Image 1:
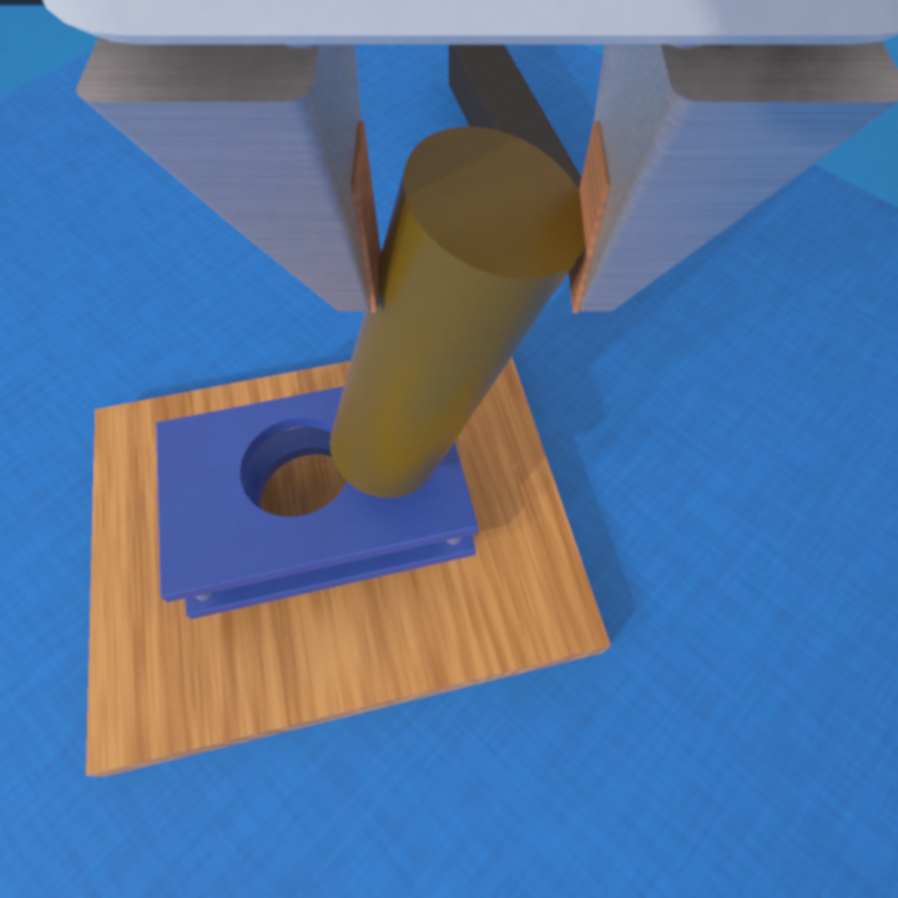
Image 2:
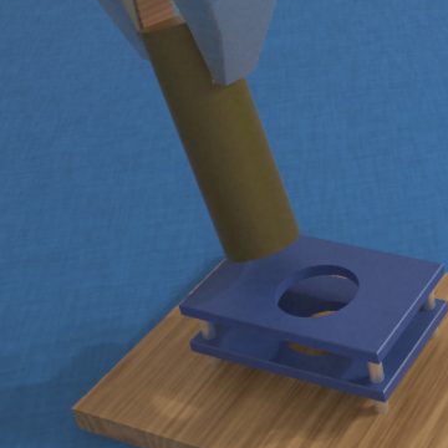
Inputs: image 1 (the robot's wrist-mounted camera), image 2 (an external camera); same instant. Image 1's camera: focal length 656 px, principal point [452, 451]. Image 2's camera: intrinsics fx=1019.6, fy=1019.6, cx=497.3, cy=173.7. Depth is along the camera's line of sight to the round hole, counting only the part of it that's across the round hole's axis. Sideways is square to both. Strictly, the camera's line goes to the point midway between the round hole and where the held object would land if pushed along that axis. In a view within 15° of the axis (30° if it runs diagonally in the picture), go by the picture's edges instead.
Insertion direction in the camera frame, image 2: [0.06, 0.85, 0.53]
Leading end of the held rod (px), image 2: [263, 244]
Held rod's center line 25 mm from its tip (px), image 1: [406, 401]

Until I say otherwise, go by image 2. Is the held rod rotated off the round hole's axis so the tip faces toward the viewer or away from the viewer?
Toward
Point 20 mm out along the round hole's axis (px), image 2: [308, 246]
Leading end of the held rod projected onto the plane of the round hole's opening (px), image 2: [268, 267]
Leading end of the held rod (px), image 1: [385, 446]
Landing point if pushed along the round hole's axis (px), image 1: [389, 465]
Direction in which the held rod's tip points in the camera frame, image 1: [-0.28, 0.41, 0.87]
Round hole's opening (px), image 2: [317, 290]
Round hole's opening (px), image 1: [295, 465]
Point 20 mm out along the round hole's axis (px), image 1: [279, 429]

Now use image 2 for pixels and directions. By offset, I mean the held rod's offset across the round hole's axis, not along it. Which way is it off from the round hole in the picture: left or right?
Left

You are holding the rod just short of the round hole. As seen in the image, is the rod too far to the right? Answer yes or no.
No

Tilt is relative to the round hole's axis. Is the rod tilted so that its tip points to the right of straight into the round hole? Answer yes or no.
yes

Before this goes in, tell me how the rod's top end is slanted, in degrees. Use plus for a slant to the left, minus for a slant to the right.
+7°

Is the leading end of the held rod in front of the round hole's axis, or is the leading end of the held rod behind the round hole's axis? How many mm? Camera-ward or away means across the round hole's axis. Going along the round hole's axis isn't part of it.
20.7 mm behind

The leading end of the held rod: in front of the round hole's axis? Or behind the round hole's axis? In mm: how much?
20.7 mm behind

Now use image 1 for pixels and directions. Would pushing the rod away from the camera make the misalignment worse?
No

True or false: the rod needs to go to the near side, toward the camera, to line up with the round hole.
False
